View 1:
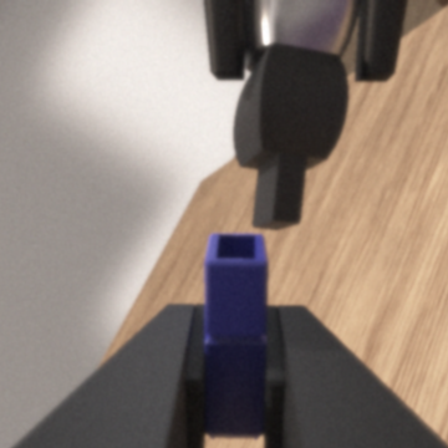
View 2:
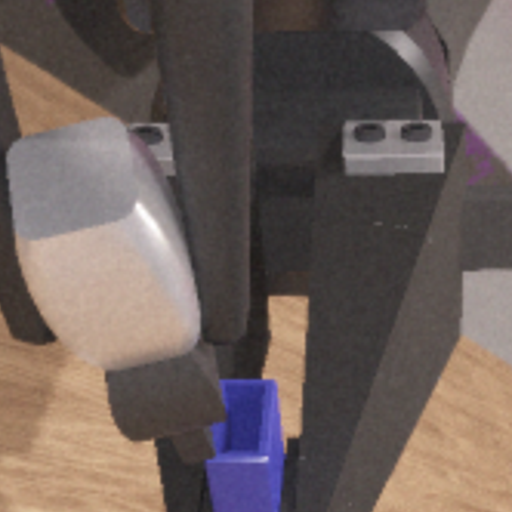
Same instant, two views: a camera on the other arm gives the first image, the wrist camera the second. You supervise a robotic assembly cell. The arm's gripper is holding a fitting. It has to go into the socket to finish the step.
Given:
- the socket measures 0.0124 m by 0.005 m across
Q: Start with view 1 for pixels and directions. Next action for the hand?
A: Tilt the fitting's tail end 5° to the left and 19° nearer to the camera, pivoting on its tip. Turn it 11° clockwise, as seen from its tail end. Move the fitting 4.8 mm to the left and 3.3 mm nearer to the camera. Then push it straight in.

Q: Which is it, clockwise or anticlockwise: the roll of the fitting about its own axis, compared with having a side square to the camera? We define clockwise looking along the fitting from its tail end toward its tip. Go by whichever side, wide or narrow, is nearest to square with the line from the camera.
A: Anticlockwise

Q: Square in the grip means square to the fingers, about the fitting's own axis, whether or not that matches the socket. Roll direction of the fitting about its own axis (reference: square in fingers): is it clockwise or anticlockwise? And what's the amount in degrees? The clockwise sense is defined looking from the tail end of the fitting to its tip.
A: Anticlockwise, 13°
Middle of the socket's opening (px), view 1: (236, 246)
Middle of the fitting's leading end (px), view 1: (274, 225)
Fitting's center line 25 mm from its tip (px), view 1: (294, 35)
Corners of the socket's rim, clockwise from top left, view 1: (218, 234), (255, 235), (257, 259), (215, 258)
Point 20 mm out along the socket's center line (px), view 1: (238, 79)
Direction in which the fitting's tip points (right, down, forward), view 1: [-0.10, 0.99, 0.00]
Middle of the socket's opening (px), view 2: (241, 417)
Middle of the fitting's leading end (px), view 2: (195, 422)
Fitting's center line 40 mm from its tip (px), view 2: (74, 183)
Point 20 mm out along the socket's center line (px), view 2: (220, 273)
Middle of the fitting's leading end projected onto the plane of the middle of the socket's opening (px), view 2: (197, 435)
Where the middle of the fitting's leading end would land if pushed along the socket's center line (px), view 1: (274, 240)

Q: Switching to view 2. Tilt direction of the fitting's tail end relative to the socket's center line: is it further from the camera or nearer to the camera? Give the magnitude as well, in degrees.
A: Nearer, 17°

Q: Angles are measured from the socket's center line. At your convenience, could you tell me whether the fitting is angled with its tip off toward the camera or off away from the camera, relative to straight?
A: Away

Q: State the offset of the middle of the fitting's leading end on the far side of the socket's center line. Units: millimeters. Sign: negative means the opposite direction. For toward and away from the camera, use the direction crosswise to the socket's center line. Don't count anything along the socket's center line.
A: -2.2

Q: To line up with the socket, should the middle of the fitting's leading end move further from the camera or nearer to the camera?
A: Further
